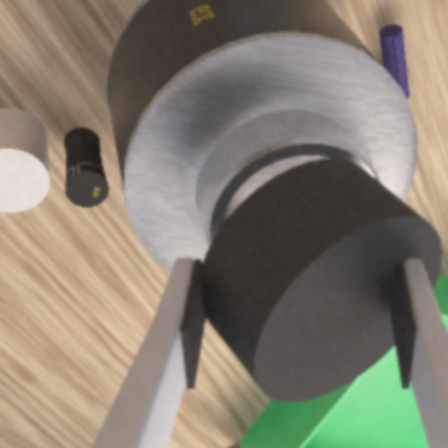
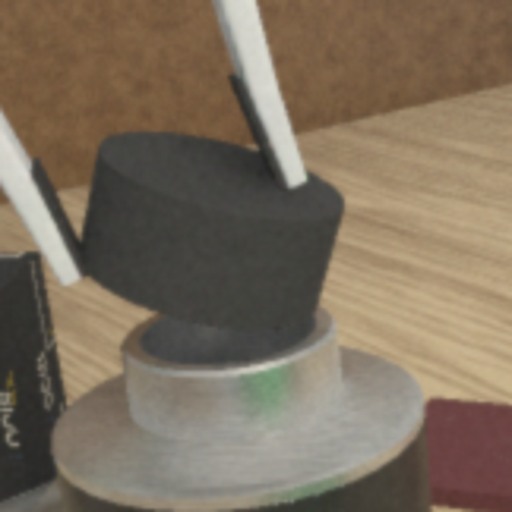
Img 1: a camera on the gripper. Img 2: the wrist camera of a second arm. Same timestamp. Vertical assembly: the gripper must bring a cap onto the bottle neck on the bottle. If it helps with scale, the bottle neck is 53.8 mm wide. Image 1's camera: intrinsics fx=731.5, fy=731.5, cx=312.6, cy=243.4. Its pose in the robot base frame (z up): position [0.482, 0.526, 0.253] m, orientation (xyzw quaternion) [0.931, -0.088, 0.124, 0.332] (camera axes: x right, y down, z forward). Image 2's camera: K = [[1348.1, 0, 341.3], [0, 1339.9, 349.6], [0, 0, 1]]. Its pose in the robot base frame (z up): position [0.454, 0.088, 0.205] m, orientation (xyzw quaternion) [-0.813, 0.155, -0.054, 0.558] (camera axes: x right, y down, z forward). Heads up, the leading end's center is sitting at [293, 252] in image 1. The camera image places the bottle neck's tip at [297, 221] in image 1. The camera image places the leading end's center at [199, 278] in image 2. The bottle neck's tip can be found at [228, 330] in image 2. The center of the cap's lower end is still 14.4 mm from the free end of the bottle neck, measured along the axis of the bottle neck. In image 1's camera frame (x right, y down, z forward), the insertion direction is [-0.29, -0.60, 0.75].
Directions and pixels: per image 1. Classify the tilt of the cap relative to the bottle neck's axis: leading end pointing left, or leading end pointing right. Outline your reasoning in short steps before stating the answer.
Leading end at [293, 252]
20 mm back along its center line: [337, 296]
If it were straight, that would be at [314, 299]
The difference has a component of 21.8 px right
At about 3.92 px/mm, that's 21.8 / 3.92 = 5.6 mm
Its back end leans asin(5.6 / 20) = 16° that way, so its leading end points left
=> Left
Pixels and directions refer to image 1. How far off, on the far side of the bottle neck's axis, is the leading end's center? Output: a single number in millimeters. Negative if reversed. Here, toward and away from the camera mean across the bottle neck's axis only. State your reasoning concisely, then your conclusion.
Image 1: leading end at [293, 252], bottle neck at [297, 221]
Image 2: leading end at [199, 278], bottle neck at [228, 330]
Let g be the gap along the axis, d the offset away from image 1's camera, and s the offset to the right in image 1
s ≈ -4.8 mm
In image 1 it looks 7.0 mm out along the axis: 0.63 g + 0.77 d + 0.01 s = 7.0
In image 2 it looks 13.6 mm out along the axis: 0.94 g - 0.32 d + 0.15 s = 13.6
Solving: g = 14.4 mm, d = -2.6 mm
=> -2.6
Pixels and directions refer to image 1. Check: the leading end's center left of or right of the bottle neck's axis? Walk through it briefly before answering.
Leading end at [293, 252], bottle neck at [297, 221]
Gap along the axis ≈ 14.4 mm
Pushed straight on, it lands at [279, 221]
Its miss has a component of 16.5 px left
Scale that way ≈ 3.46 px/mm
Offset = 16.5 / 3.46 = 4.8 mm
=> Left
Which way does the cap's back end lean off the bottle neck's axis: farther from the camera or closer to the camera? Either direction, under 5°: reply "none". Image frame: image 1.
Farther
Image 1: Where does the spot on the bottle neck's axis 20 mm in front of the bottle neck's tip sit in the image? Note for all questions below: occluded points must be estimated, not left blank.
[317, 263]
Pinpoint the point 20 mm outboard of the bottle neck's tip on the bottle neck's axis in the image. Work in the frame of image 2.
[218, 254]
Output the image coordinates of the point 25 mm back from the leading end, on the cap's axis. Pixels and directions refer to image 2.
[221, 182]
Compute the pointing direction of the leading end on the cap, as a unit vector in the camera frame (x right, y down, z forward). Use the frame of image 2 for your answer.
[-0.25, 0.89, 0.37]
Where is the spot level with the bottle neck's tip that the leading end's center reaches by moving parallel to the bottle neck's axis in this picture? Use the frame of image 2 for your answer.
[206, 332]
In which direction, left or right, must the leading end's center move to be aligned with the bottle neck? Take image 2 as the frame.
Right
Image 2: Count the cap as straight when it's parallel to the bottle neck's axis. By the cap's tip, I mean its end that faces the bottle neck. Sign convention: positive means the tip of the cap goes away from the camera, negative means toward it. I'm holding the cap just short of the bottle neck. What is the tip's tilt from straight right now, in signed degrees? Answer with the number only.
3
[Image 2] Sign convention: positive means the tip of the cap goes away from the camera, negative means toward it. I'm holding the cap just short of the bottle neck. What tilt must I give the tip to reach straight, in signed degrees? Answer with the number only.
-3
